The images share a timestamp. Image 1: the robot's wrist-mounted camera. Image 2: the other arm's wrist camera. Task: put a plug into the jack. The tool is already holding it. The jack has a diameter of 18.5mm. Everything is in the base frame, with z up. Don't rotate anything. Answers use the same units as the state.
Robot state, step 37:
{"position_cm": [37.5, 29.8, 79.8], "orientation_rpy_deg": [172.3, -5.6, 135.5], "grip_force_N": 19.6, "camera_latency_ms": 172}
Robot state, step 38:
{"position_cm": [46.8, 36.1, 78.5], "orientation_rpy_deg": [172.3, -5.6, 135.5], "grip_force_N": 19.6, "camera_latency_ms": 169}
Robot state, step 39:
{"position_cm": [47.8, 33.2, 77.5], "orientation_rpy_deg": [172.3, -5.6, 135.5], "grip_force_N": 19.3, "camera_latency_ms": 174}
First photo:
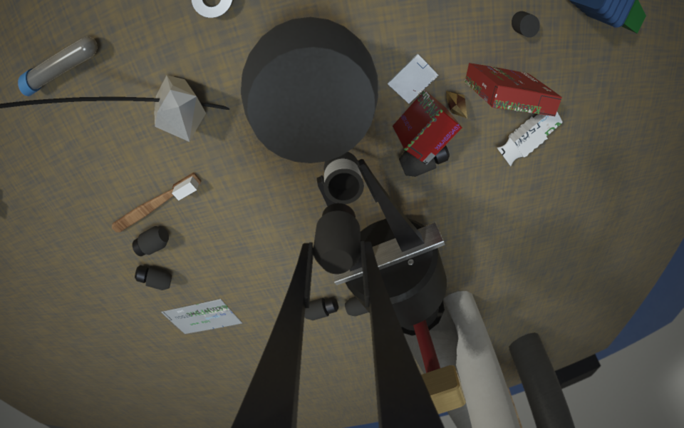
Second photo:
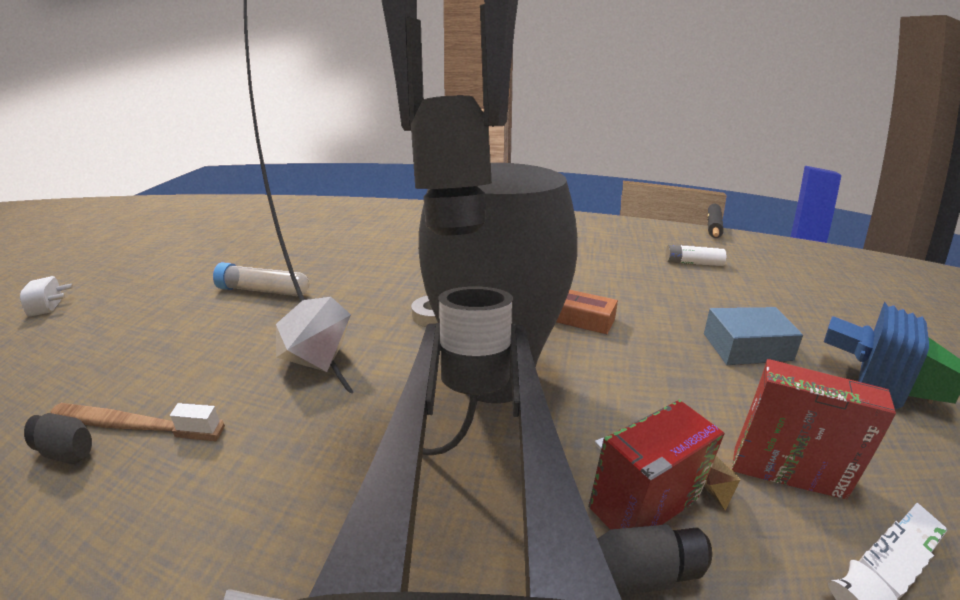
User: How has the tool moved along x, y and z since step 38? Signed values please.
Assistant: [1.0, -2.9, -1.0]
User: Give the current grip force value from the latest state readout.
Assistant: 19.3 N
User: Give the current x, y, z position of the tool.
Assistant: [47.8, 33.2, 77.5]
